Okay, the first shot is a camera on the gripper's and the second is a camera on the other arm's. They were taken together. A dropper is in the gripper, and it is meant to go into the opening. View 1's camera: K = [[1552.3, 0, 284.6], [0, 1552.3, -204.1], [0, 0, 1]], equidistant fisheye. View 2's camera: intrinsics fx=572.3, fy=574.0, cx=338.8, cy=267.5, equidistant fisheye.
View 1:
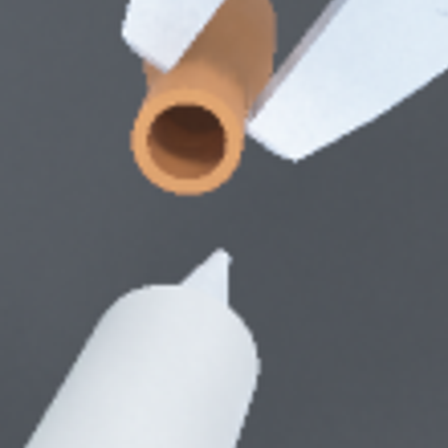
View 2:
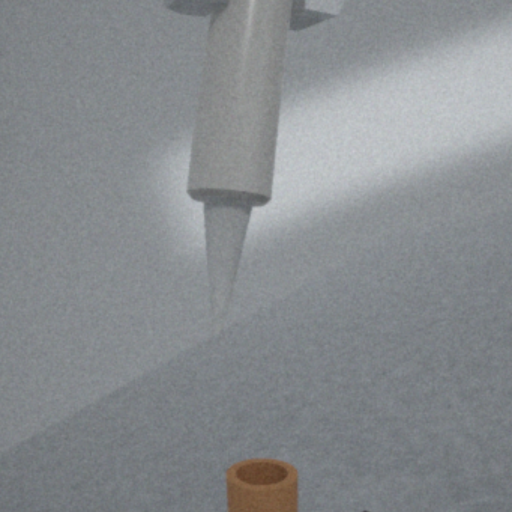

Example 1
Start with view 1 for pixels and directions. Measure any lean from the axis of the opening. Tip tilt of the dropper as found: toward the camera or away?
As found, the tip is tilted 5° toward the camera.

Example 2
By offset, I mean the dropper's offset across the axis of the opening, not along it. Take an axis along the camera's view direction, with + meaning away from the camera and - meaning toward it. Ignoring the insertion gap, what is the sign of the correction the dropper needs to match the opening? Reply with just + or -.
-

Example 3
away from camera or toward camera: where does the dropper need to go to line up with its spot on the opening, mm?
toward camera, 4 mm

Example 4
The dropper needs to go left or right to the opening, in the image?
Left

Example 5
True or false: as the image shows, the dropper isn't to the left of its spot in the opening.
True

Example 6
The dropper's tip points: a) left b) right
b
